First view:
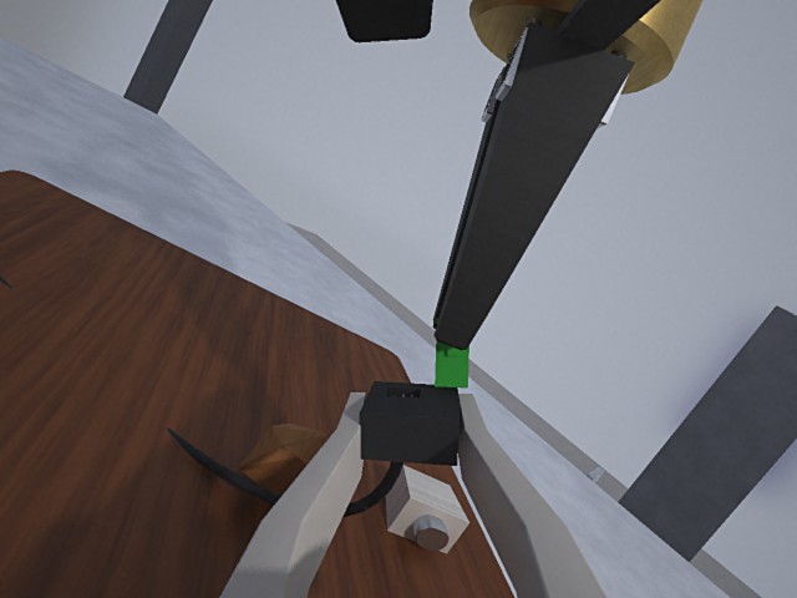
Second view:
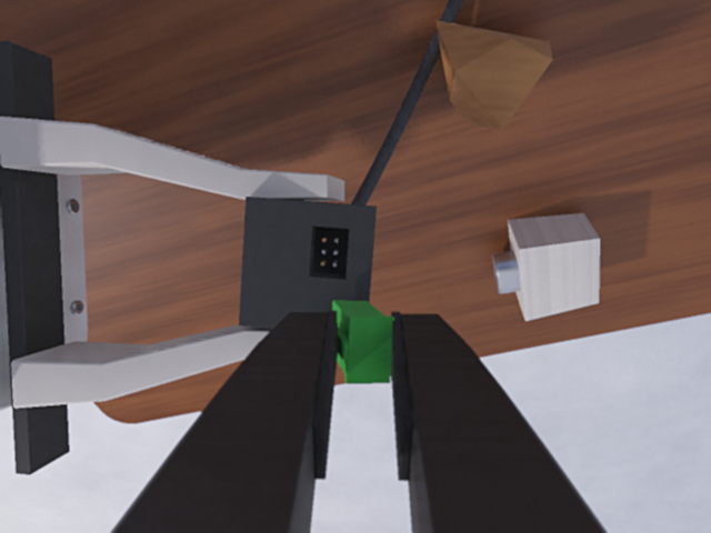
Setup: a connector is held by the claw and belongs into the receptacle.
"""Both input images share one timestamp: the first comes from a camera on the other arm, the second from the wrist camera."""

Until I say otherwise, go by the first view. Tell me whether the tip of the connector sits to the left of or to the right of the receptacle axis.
right
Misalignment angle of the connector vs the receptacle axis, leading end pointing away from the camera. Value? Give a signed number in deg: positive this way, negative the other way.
-11.3
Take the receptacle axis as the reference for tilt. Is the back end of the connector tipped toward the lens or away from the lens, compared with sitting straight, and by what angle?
Away from the lens, 11.3°
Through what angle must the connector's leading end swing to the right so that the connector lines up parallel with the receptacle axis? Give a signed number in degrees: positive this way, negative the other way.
0.0
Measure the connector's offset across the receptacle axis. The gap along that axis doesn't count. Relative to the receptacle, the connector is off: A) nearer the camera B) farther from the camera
B
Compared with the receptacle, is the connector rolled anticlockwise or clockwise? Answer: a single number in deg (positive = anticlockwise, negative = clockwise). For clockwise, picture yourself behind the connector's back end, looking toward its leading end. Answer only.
1.1
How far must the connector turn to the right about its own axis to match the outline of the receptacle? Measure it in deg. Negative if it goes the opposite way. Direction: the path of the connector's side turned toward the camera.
-1.1
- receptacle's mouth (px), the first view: (403, 392)
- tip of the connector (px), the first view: (451, 385)
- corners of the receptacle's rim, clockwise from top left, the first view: (387, 387), (421, 389), (419, 397), (384, 395)
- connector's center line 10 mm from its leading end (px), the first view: (451, 358)
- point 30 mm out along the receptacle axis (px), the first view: (405, 310)
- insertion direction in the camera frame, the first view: [-0.02, 0.99, 0.16]
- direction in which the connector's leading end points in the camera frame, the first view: [-0.04, 1.00, -0.04]
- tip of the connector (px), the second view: (348, 324)
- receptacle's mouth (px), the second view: (329, 252)
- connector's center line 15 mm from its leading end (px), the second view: (360, 339)
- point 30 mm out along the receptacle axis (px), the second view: (319, 264)
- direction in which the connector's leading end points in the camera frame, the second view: [-0.20, -0.08, 0.98]
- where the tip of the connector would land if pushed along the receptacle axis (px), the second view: (348, 323)
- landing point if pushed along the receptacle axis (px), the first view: (450, 389)
